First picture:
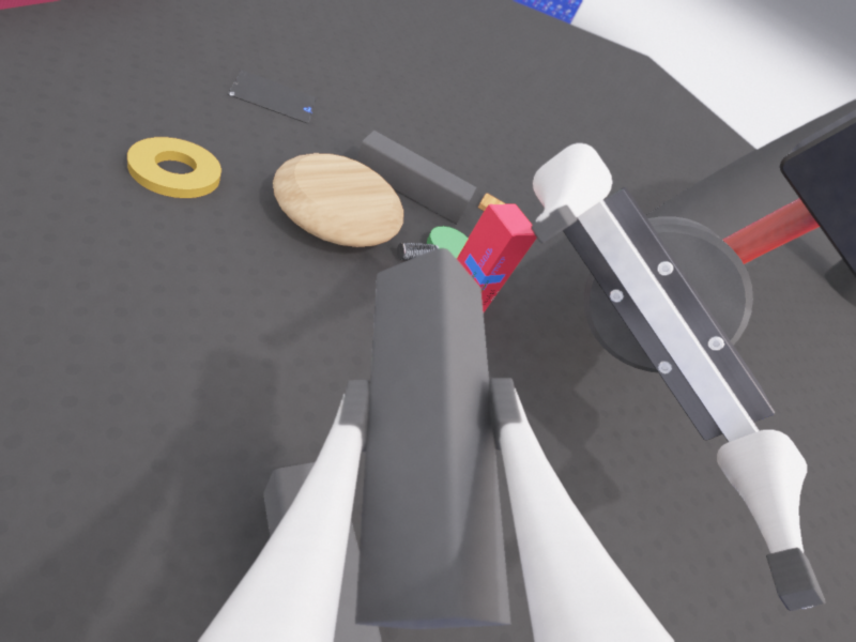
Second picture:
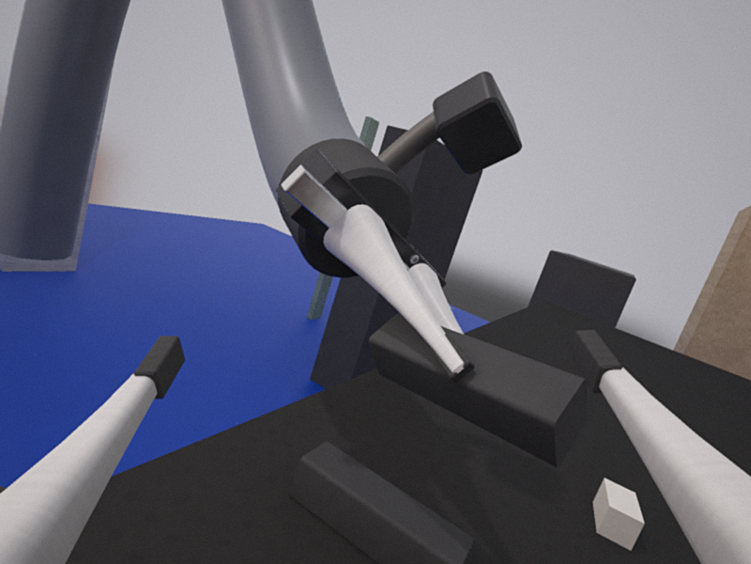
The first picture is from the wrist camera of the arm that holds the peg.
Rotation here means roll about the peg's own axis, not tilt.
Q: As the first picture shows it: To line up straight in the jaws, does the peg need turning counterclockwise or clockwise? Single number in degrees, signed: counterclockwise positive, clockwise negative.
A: -30
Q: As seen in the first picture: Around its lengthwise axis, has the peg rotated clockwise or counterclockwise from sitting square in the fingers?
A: Counterclockwise
